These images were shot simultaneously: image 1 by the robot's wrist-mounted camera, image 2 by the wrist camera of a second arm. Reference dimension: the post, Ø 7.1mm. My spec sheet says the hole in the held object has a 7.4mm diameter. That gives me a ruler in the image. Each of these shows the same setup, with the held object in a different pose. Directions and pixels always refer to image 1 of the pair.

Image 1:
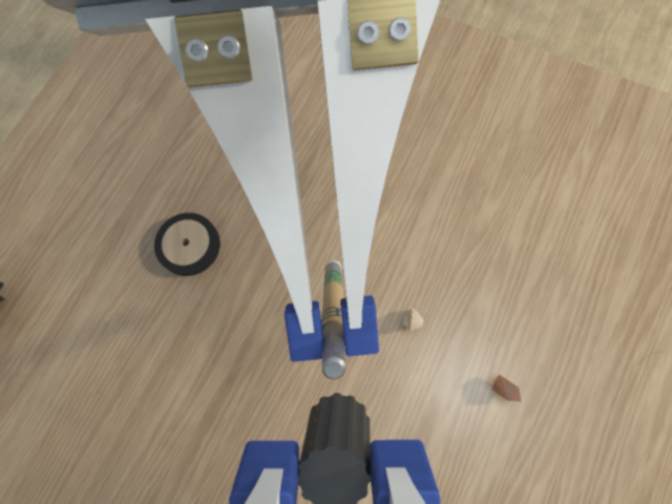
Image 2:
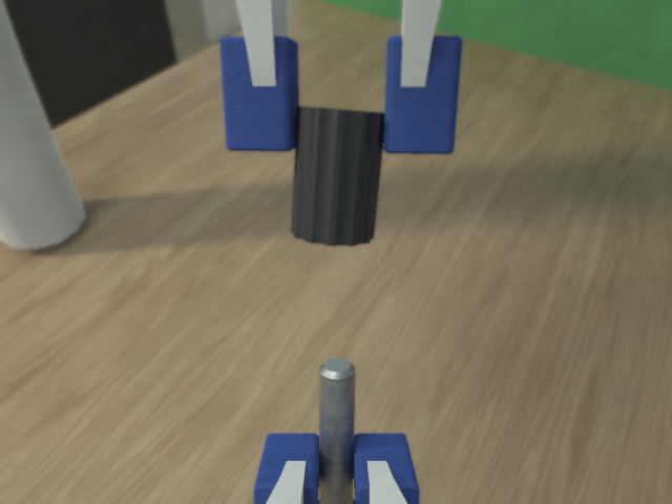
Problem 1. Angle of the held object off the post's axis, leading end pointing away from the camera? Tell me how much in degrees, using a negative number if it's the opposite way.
-2
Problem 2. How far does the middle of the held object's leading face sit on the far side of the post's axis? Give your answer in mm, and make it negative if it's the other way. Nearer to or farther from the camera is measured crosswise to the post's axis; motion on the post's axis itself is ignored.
2.1
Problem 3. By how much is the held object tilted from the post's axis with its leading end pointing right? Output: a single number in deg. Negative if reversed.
4
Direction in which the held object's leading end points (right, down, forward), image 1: [0.06, -0.21, 0.98]

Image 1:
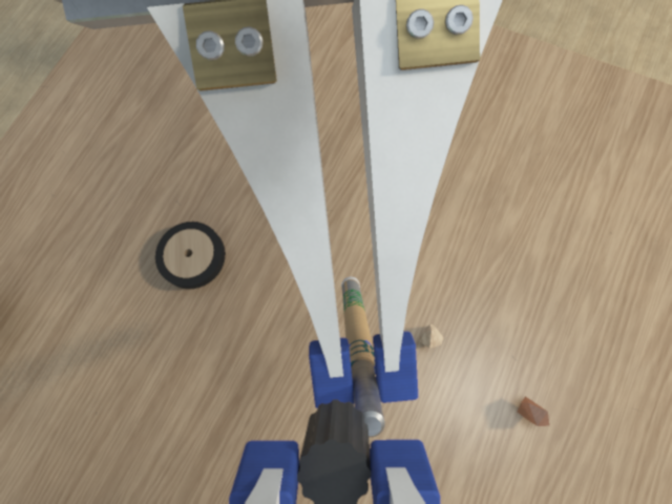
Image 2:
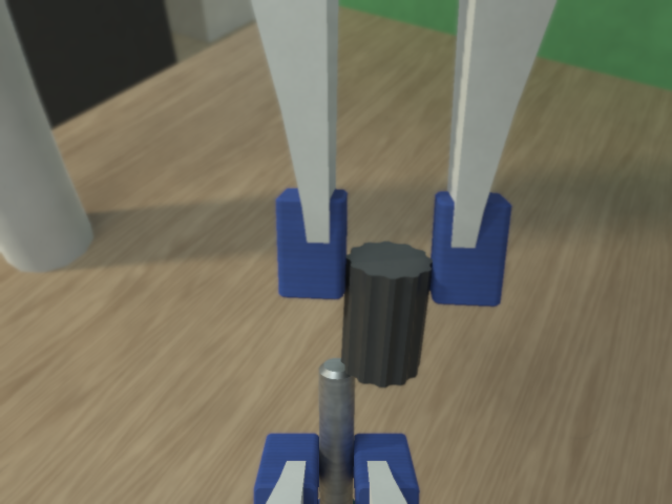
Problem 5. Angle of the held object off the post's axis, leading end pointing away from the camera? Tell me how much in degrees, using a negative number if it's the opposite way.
7
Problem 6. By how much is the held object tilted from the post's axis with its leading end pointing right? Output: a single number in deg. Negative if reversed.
2
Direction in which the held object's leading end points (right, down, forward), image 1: [0.04, -0.07, 1.00]

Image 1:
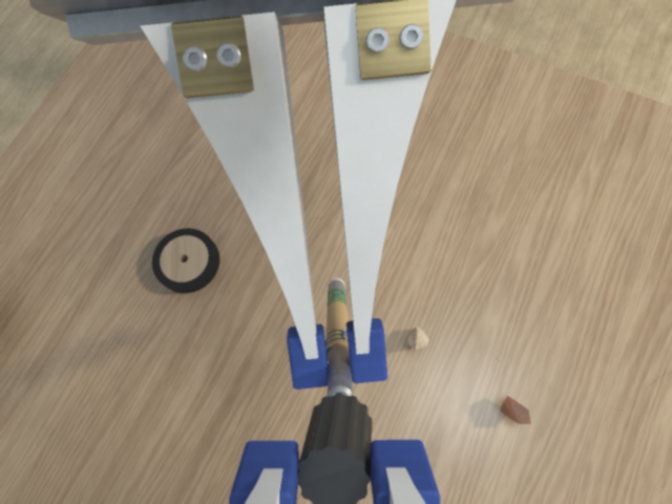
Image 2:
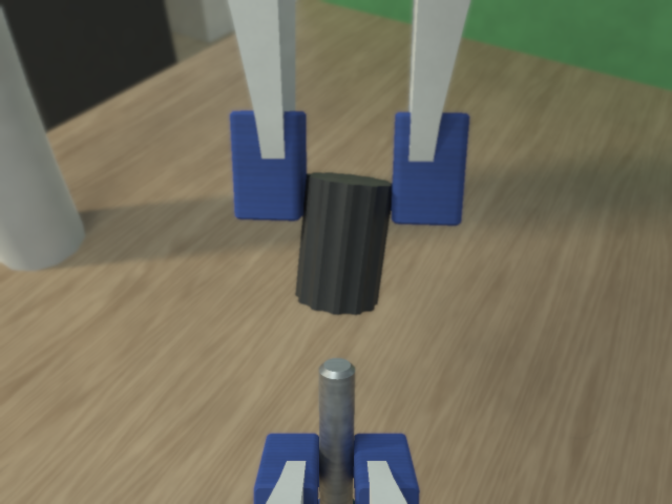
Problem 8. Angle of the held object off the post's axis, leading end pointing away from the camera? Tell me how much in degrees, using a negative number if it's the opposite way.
-3
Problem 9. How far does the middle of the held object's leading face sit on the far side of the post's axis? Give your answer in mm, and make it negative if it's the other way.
-1.2
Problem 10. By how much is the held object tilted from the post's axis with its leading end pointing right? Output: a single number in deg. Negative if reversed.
6
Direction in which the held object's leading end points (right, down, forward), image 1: [0.09, -0.21, 0.97]

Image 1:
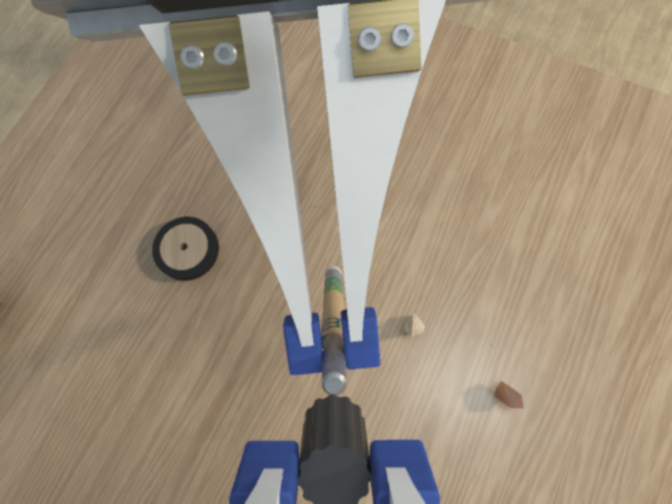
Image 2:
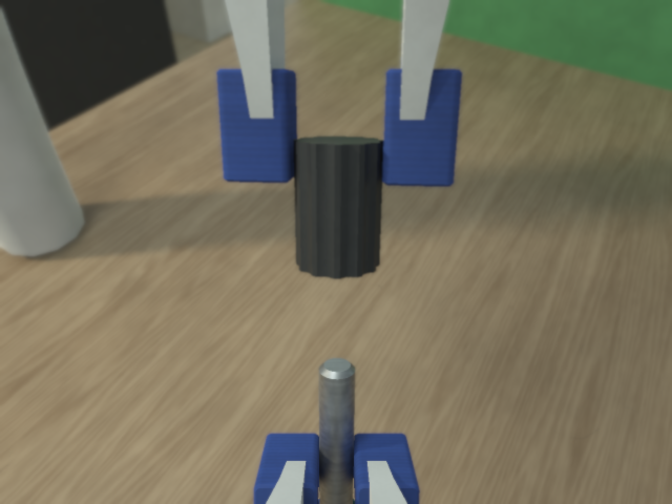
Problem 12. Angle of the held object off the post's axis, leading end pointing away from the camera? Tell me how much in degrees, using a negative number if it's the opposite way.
0
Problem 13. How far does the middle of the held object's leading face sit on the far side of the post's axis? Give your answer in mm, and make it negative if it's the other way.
0.0
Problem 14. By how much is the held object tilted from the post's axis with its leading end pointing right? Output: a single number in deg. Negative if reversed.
0
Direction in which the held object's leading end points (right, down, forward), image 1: [-0.01, -0.18, 0.98]

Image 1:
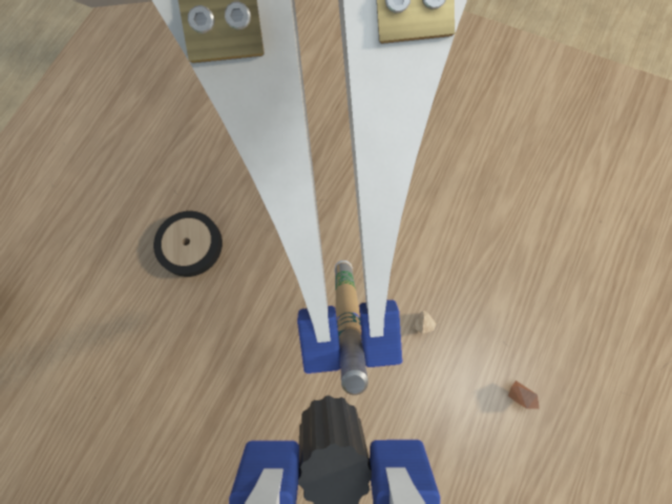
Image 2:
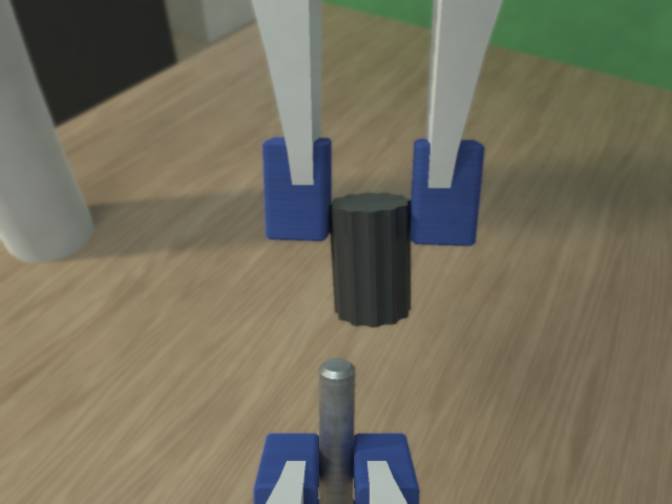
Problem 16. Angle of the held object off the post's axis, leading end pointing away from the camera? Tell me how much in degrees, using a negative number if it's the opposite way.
1
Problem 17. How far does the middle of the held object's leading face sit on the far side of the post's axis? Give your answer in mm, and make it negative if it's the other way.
5.8
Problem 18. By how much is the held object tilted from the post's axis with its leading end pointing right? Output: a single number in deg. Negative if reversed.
-3
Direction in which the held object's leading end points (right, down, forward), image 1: [-0.06, -0.15, 0.99]
